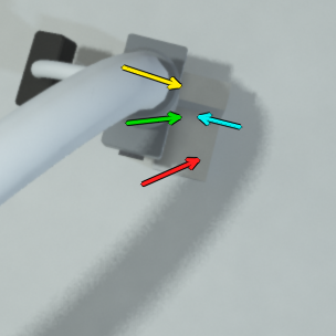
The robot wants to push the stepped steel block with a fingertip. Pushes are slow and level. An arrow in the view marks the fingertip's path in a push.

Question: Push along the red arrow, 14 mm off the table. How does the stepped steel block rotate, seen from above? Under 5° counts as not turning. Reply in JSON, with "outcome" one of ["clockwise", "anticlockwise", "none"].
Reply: {"outcome": "anticlockwise"}

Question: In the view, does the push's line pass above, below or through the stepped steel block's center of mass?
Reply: Below it

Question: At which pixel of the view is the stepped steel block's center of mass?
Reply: (194, 113)

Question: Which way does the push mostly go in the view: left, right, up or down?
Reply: right

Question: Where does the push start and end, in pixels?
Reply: From (143, 184) to (197, 160)
